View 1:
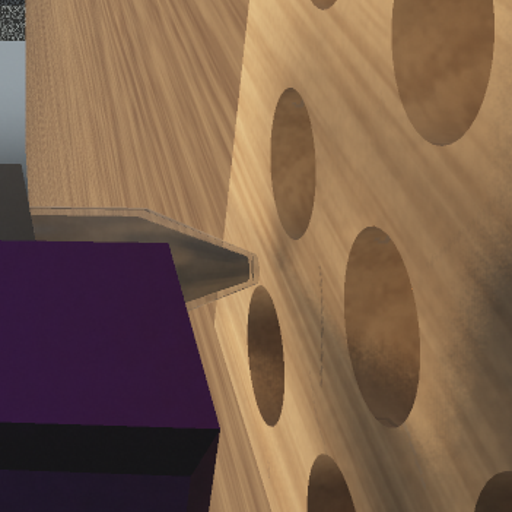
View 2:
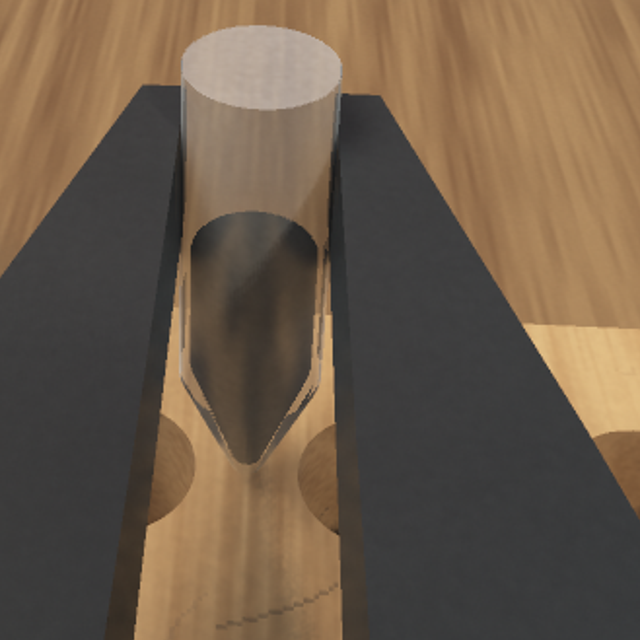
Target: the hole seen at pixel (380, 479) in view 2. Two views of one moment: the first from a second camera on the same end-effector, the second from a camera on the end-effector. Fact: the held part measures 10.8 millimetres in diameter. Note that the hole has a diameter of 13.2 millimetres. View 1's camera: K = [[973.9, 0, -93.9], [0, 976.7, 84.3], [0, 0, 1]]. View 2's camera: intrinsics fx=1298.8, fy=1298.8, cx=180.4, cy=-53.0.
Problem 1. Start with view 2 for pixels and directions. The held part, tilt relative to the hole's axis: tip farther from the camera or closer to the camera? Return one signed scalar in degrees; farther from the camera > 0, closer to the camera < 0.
0
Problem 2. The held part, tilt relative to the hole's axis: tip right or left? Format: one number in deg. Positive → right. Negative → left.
-1
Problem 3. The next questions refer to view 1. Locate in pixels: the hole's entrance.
(291, 163)
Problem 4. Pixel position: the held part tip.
(255, 268)
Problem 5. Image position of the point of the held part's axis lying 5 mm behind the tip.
(199, 267)
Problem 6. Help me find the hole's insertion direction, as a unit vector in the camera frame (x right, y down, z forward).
[1.00, -0.01, -0.09]
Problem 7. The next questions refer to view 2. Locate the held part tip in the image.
(246, 460)
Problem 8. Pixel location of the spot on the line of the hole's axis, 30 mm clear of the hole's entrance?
(404, 169)
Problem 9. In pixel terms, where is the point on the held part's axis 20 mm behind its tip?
(254, 259)
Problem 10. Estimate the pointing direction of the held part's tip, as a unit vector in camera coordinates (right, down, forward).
[-0.01, 0.90, 0.44]
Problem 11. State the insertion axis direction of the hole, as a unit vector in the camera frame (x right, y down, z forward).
[0.01, 0.90, 0.44]
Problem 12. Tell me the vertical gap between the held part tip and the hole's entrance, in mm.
2
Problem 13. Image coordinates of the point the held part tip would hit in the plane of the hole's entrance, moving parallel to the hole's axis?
(246, 479)
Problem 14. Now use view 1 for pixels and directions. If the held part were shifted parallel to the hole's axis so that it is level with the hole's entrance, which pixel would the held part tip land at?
(279, 269)
